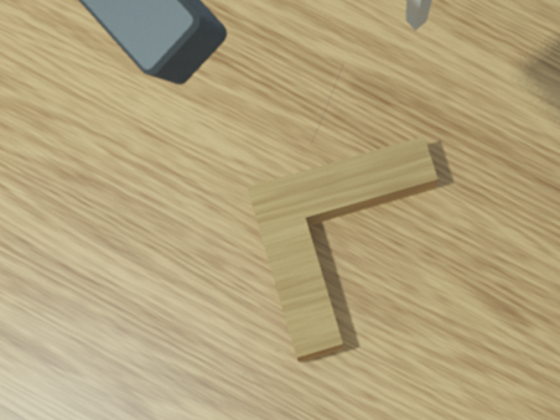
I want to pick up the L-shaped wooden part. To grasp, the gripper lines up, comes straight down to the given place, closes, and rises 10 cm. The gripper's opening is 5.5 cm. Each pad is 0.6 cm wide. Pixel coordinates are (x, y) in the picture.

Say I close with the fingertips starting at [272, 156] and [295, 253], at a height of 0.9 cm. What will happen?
A finger hits the L-shaped wooden part on the way in.
